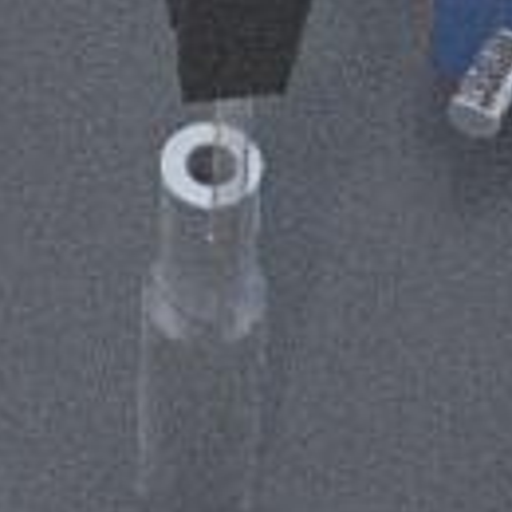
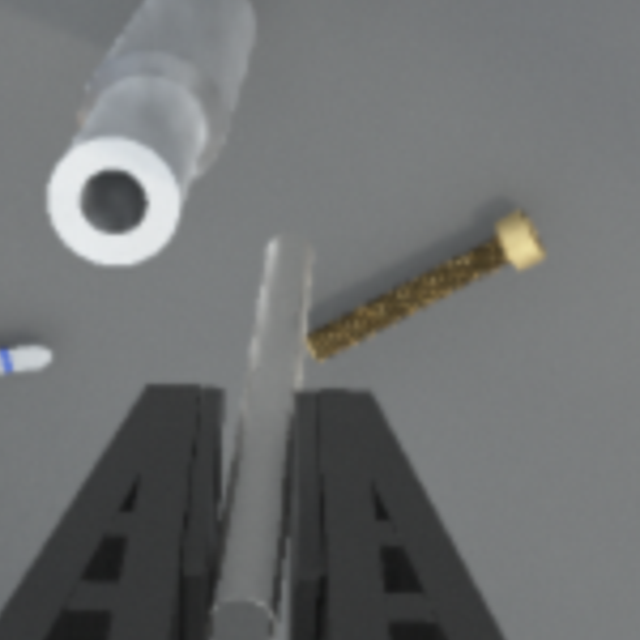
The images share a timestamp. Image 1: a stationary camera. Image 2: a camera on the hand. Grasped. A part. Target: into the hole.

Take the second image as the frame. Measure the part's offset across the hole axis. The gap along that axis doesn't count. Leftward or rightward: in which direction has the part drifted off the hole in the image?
Rightward
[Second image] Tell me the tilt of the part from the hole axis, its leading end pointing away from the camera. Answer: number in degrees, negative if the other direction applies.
0.0
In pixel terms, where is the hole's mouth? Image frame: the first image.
(211, 164)
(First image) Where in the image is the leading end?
(226, 239)
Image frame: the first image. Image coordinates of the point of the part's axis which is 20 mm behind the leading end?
(231, 160)
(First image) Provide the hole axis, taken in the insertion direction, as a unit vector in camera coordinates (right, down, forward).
[0.03, 0.64, 0.77]
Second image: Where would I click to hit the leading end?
(290, 253)
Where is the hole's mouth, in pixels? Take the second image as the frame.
(113, 202)
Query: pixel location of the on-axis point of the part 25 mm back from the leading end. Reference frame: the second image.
(278, 342)
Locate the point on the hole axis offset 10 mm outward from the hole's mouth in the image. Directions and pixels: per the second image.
(100, 229)
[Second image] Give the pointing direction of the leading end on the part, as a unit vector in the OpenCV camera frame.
[0.11, -0.30, 0.95]
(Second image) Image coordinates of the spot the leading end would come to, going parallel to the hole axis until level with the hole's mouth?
(294, 220)
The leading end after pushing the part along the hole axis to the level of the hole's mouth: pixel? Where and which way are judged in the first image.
(224, 282)
